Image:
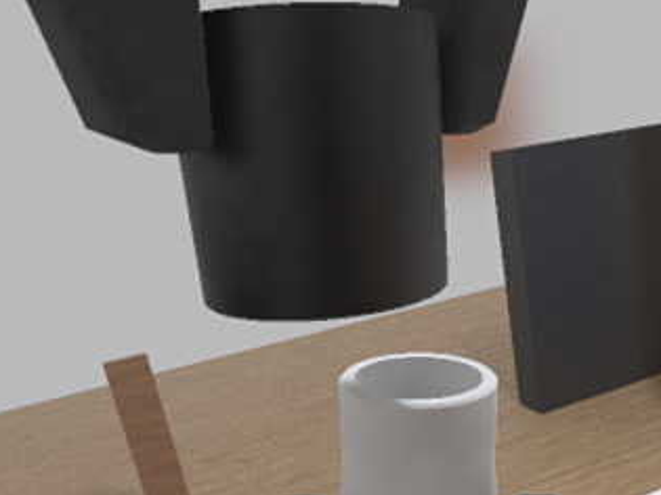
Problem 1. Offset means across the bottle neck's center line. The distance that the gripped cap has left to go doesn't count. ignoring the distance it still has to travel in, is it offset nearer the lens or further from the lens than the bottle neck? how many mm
nearer the lens, 5.6 mm
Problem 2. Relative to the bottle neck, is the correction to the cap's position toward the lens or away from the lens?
Away from the lens
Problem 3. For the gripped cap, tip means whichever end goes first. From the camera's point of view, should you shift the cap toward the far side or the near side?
The far side
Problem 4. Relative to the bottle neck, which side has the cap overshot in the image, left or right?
Left
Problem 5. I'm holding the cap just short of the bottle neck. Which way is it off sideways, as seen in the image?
Left.
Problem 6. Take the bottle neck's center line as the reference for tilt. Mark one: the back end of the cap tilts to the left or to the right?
left
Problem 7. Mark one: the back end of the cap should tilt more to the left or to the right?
right
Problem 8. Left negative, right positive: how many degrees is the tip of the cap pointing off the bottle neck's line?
3°
